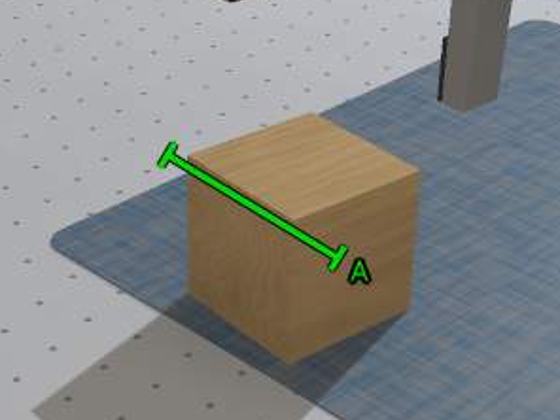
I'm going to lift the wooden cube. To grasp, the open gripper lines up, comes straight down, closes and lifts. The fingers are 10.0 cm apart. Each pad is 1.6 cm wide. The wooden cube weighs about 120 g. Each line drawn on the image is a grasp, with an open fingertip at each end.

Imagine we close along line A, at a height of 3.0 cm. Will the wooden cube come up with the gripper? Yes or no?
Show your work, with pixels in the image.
Open fingertips: (167, 155) and (337, 257)
Way in: a finger hits the wooden cube at (358, 181).
Answer: No
